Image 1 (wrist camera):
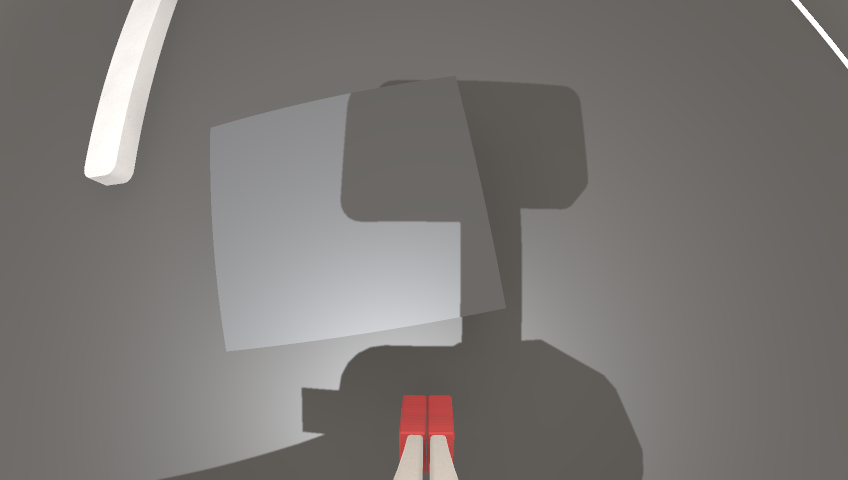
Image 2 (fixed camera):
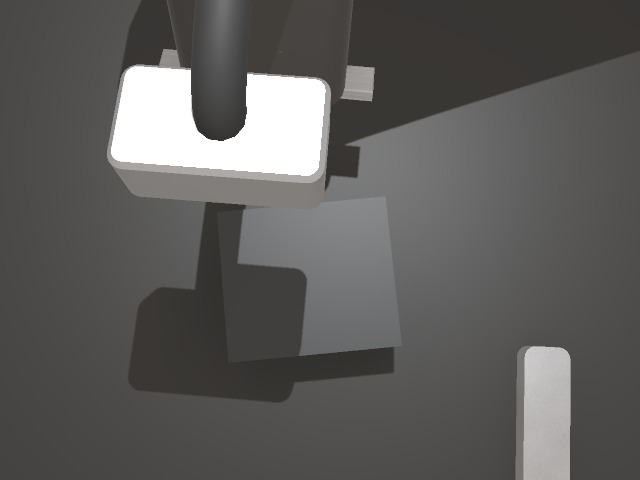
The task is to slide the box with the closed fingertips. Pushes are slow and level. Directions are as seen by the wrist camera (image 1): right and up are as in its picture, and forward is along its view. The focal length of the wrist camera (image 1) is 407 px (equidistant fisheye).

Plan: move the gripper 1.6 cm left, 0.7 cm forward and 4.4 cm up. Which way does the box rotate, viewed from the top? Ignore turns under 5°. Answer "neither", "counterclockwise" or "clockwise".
neither
